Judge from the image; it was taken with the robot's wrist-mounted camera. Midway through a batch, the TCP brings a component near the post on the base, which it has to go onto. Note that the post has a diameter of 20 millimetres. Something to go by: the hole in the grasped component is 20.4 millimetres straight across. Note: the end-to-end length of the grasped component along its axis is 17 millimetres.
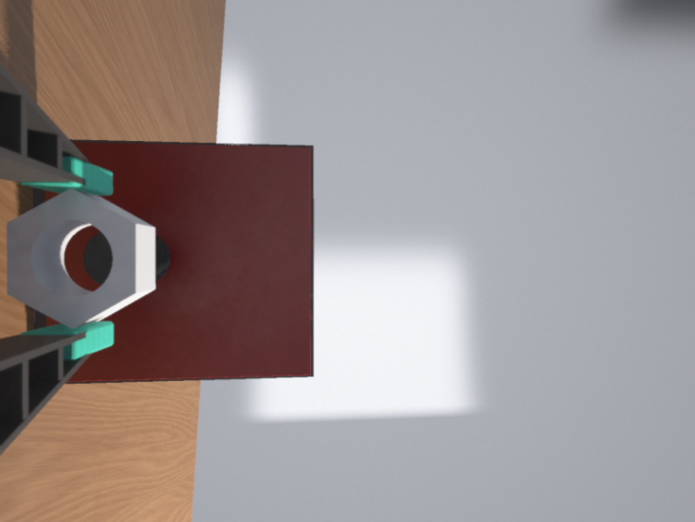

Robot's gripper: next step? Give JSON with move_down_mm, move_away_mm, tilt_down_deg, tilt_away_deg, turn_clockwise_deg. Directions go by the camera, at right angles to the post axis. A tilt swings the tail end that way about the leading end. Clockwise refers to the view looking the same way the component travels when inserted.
{"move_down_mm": 0.0, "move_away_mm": -0.1, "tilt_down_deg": 0, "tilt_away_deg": 0, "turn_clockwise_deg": 0}
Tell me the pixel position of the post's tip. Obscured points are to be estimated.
(113, 258)
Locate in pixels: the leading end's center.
(99, 258)
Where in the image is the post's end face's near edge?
(143, 258)
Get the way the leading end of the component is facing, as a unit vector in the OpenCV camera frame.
[-0.11, -0.01, 0.99]
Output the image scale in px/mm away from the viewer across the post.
3.3
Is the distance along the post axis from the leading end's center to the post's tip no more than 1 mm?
no
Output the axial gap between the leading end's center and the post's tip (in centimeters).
1.0 cm
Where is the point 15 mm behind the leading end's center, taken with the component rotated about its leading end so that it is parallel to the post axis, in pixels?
(75, 258)
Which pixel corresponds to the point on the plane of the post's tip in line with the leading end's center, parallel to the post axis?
(113, 258)
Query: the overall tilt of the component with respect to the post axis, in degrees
0.2°
